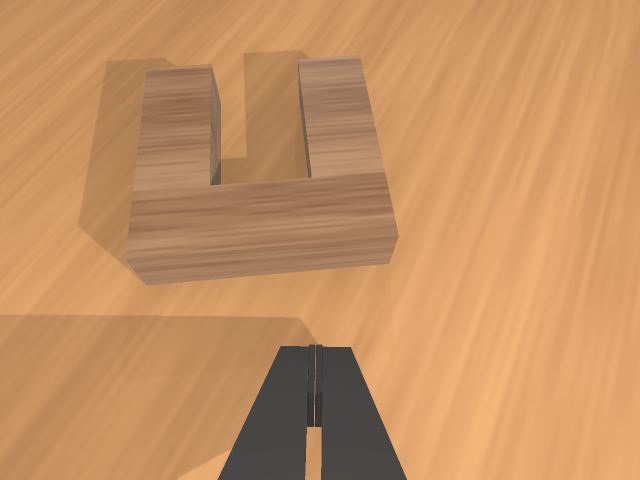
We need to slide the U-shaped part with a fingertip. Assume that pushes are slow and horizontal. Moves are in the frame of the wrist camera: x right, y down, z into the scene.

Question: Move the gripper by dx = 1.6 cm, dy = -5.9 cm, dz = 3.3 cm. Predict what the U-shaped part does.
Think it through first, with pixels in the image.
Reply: The push goes from (315, 360) to (364, 158).
In the image, it goes mostly up.
The center of mass is at (262, 171). Projected to the push's height, it's at (263, 178).
The push's line passes right of the center of mass.
Pushing up, right of the center of mass, turns it counterclockwise.
Answer: It slides, and turns counterclockwise by about 35° (seen from above).

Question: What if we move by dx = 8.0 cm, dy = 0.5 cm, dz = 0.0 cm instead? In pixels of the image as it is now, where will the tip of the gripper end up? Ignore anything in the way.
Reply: (619, 381)
